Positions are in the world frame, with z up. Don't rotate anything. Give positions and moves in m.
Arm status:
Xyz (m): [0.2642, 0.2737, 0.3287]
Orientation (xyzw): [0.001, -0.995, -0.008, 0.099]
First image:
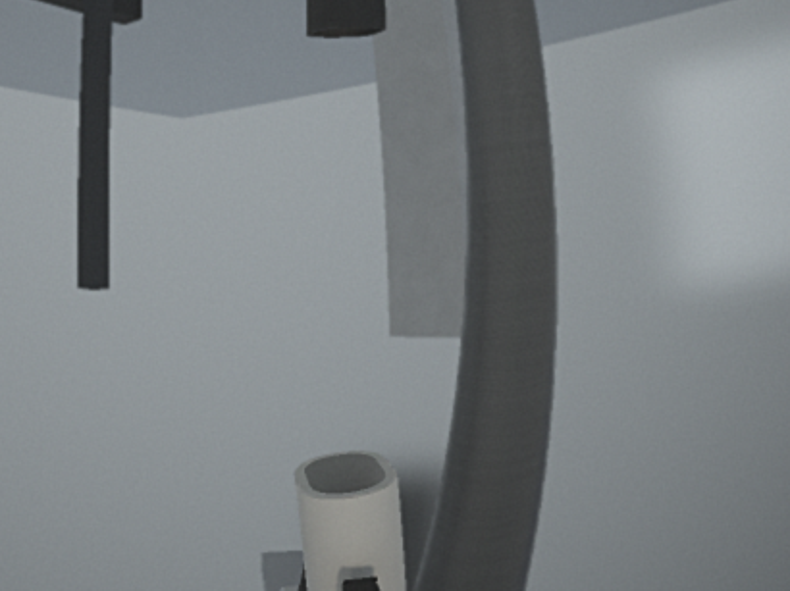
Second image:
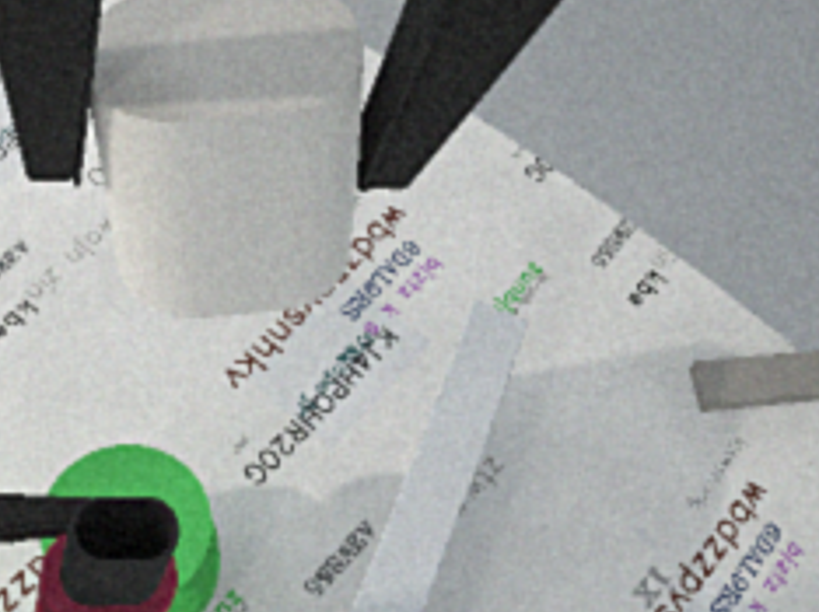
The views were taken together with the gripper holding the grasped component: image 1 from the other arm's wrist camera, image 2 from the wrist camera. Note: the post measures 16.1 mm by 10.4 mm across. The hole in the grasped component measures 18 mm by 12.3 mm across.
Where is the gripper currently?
[0.2642, 0.2737, 0.3287]
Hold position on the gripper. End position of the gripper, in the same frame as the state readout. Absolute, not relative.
[0.2642, 0.2737, 0.3287]
